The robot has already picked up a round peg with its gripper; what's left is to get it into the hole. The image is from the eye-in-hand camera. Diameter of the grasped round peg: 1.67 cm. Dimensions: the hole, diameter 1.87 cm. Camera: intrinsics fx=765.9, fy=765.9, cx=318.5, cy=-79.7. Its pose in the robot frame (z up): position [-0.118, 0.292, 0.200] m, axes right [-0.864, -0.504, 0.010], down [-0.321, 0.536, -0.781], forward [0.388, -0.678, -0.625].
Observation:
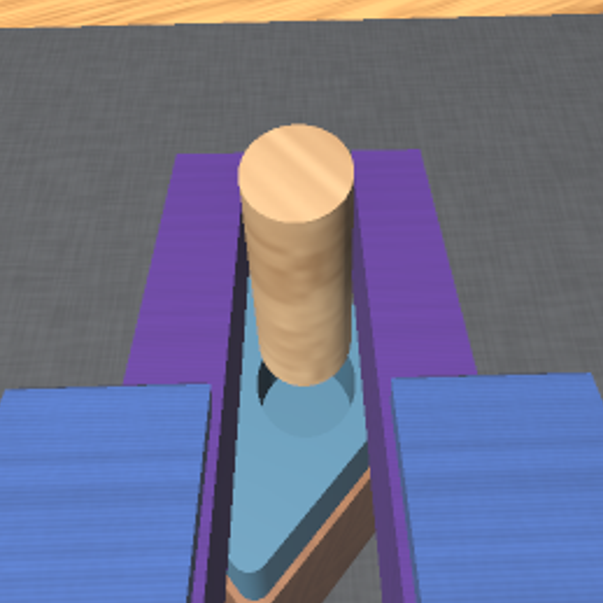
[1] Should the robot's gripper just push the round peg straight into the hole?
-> No. Swing the round peg's tail end 3° closer to the camera, pivoting on its lower end. Move the round peg 1.8 mm closer to the camera. Then slide it straight in.
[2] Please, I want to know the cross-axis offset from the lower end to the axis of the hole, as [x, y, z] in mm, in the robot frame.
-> [-1.1, 1.5, 0.0]
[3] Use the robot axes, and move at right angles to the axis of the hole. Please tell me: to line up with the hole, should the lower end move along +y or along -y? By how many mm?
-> 1.5 mm +y
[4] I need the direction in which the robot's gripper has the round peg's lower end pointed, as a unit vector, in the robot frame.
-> [-0.05, 0.04, -1.00]
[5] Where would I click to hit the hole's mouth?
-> (306, 381)
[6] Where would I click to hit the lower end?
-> (305, 336)
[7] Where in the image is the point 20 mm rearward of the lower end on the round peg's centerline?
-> (301, 275)
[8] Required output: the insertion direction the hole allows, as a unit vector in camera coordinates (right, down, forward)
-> [-0.01, 0.78, 0.62]
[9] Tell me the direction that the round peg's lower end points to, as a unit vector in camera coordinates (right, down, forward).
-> [0.02, 0.81, 0.58]
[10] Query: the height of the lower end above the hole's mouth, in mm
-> 14.8
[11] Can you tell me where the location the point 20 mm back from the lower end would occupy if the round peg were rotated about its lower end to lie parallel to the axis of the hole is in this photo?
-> (304, 282)
